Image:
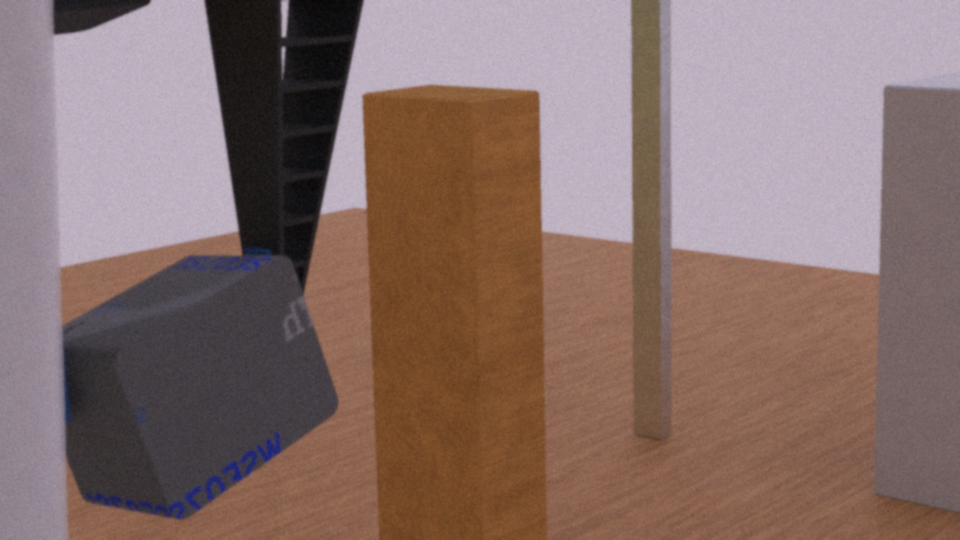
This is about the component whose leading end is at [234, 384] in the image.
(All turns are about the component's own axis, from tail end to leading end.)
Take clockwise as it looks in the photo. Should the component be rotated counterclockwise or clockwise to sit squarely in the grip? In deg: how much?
15 degrees clockwise
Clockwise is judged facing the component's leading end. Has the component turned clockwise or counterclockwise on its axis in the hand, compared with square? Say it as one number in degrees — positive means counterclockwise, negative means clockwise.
15
